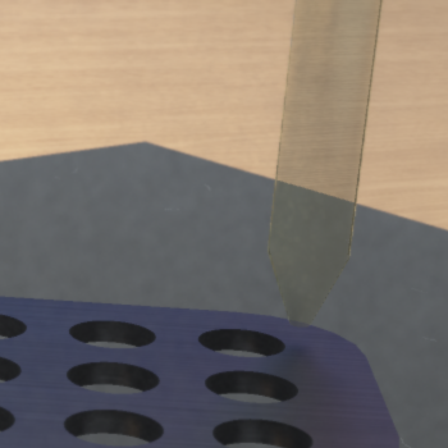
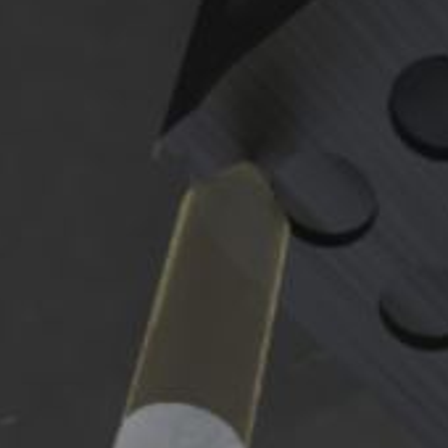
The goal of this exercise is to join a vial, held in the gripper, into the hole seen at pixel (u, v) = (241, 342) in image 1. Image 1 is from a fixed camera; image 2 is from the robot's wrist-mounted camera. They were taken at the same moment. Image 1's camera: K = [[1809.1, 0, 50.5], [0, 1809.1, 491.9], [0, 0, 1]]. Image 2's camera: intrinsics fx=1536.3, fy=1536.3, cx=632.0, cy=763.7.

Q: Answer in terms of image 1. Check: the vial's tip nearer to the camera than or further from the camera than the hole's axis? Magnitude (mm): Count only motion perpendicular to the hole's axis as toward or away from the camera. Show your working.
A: Image 1: tip at (299, 324), hole at (241, 342)
Image 2: tip at (246, 173), hole at (323, 200)
Let g be the gap along the axis, d the offset away from image 1's camera, and s the offset to the right in image 1
s ≈ 8.6 mm
In image 1 it looks 3.7 mm out along the axis: 0.95 g + 0.31 d = 3.7
In image 2 it looks -9.6 mm across the axis (right is positive): -0.7 d - 0.72 s = -9.6
Solving: g = 2.3 mm, d = 4.9 mm
Final answer: 4.9 mm further

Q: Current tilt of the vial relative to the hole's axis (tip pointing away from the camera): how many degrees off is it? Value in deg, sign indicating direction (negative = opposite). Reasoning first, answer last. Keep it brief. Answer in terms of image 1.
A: If it were straight, the vial would be seen about 73° from end-on
It's seen about 73° from end-on
Its back end leans 73 - 73 = 0°
Final answer: 0

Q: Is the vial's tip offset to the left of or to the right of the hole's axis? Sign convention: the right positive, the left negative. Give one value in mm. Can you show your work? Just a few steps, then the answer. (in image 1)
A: Tip at (299, 324), hole at (241, 342)
Gap along the axis ≈ 2.4 mm
Pushed straight in, it lands at (298, 338)
Its miss has a component of 55.7 px to the right
Scale that way ≈ 6.47 px/mm
Offset = 55.7 / 6.47 = 8.6 mm
Final answer: 8.6

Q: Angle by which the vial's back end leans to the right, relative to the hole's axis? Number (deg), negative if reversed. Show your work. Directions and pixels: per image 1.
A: Tip at (299, 324)
30 mm back along its center line: (322, 132)
If it were straight, that would be at (322, 132)
The difference has a component of 0.0 px to the right
At about 6.75 px/mm, that's 0.0 / 6.75 = 0.0 mm
Its back end leans asin(0.0 / 30) = 0° that way
Final answer: 0

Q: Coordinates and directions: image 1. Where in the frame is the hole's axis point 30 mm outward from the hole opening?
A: (262, 149)

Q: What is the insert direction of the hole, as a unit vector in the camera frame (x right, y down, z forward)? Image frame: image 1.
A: [-0.06, 0.92, 0.39]

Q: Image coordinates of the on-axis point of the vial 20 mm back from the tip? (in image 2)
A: (225, 266)

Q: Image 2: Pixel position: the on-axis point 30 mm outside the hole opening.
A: (300, 343)

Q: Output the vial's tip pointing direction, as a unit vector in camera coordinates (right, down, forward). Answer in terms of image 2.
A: [-0.04, -0.77, 0.63]

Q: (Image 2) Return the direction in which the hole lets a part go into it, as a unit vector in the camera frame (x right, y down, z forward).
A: [-0.04, -0.77, 0.63]

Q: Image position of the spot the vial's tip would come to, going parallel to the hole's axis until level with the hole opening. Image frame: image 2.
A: (248, 163)

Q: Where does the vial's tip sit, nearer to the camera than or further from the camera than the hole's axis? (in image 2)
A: nearer

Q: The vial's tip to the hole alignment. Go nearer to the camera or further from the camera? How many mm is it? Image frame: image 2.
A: 2.0 mm further
